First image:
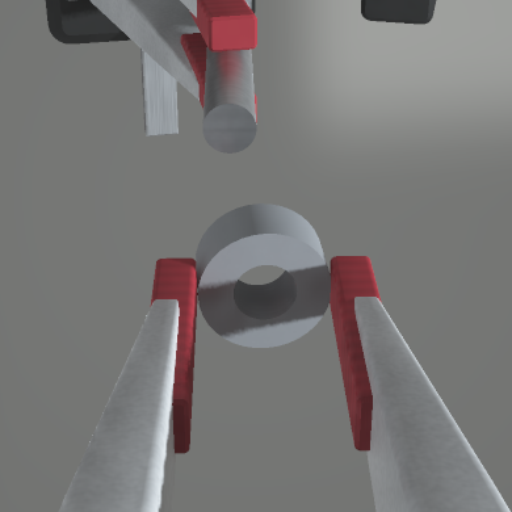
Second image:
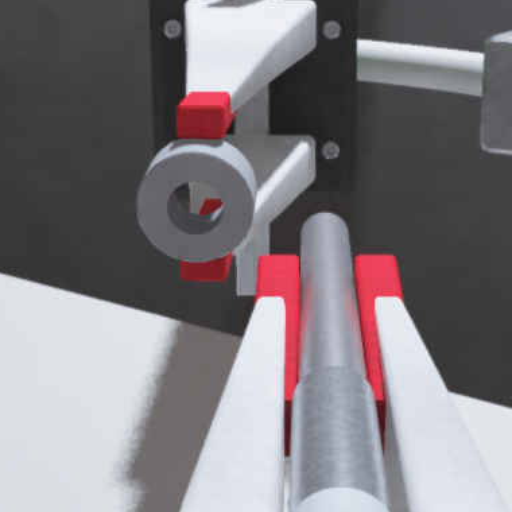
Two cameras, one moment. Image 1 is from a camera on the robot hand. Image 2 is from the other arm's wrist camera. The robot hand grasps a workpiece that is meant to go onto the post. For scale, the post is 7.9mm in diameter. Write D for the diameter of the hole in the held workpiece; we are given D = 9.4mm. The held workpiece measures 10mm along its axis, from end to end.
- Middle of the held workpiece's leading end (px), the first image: (258, 259)
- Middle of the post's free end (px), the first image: (229, 128)
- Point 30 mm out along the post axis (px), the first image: (230, 229)
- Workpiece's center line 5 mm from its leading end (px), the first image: (262, 276)
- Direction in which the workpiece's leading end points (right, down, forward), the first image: [-0.09, -0.45, 0.89]
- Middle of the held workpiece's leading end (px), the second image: (194, 208)
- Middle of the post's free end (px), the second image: (324, 235)
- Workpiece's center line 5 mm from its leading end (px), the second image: (198, 198)
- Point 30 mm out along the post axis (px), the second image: (322, 189)
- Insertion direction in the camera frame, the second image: [-0.01, 0.24, -0.97]
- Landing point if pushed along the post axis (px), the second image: (194, 209)
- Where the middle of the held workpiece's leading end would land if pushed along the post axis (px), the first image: (258, 256)
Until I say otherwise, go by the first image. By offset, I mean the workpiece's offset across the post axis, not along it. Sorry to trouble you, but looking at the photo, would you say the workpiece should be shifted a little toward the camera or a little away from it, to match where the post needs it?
toward
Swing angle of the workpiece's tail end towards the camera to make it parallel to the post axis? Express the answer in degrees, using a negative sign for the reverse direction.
0
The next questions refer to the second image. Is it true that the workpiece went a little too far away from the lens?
No
